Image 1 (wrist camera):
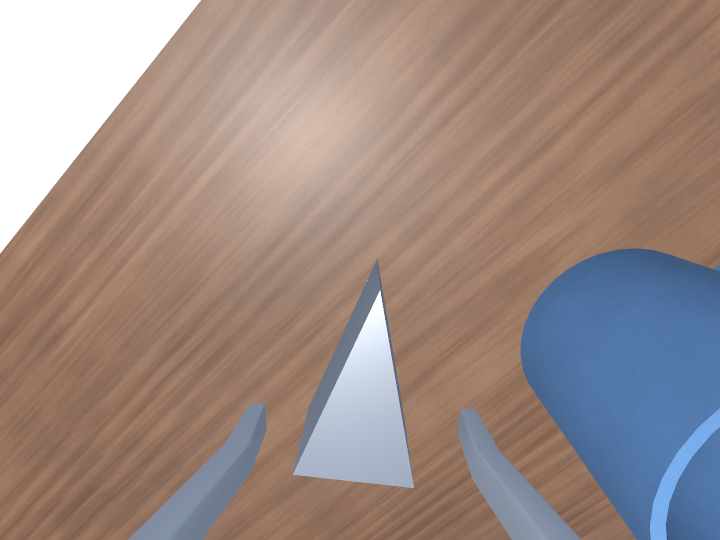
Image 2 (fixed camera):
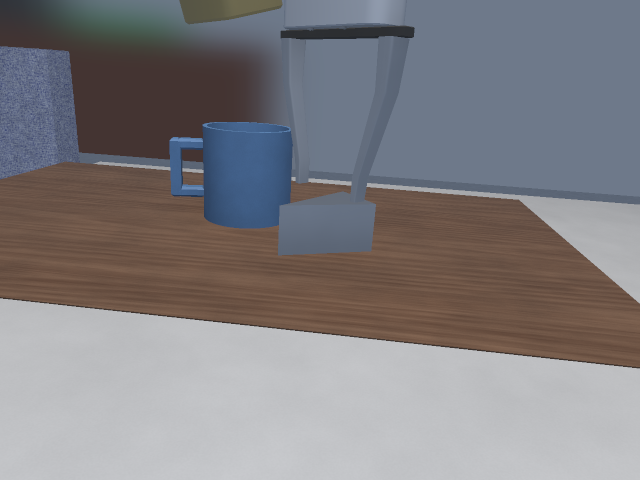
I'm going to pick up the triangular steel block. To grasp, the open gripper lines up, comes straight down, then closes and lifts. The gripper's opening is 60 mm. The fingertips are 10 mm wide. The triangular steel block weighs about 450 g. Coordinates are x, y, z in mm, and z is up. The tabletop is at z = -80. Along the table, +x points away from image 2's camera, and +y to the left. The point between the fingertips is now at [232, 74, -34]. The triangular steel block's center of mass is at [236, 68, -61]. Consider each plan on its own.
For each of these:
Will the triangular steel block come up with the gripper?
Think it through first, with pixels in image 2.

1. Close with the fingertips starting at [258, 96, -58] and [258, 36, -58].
Open fingertips: [297, 210] and [370, 215]
Their height above the table: 22 mm
Way in: clear.
The fingers overlap it by 16 mm from their tips.
They meet a corner or a slope.
That's too steep for friction to hold.
Answer: No.

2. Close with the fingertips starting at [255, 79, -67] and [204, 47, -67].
Open fingertips: [318, 223] and [362, 247]
Their height above the table: 13 mm
Way in: clear.
The fingers overlap it by 26 mm from their tips.
Width at the pads: 31 mm
Once gripped, the pads press on it about 15° from head-on.
Weight: about 450 g
Center of mass: [332, 223], 1 mm horizontally from the middle of where it's gripped
The pads can hold that.
Answer: Yes.

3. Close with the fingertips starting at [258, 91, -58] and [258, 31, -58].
Open fingertips: [304, 210] and [377, 215]
Their height above the table: 22 mm
Way in: clear.
The fingers overlap it by 16 mm from their tips.
They meet a corner or a slope.
That's too steep for friction to hold.
Answer: No.

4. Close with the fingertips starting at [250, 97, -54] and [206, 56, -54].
Open fingertips: [296, 207] and [350, 227]
Their height above the table: 26 mm
Way in: clear.
The fingers overlap it by 12 mm from their tips.
Width at the pads: 23 mm
Once gripped, the pads press on it about 15° from head-on.
Weight: about 450 g
Center of mass: [332, 223], 12 mm horizontally from the middle of where it's gripped
The pads can hold that.
Answer: Yes.

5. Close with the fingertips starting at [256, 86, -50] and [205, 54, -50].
Open fingertips: [311, 202] and [354, 223]
Their height above the table: 30 mm
Way in: clear.
The fingers overlap it by 8 mm from their tips.
Width at the pads: 28 mm
Once gripped, the pads press on it about 15° from head-on.
Weight: about 450 g
Center of mass: [332, 223], 4 mm horizontally from the middle of where it's gripped
The pads can hold that.
Answer: Yes.
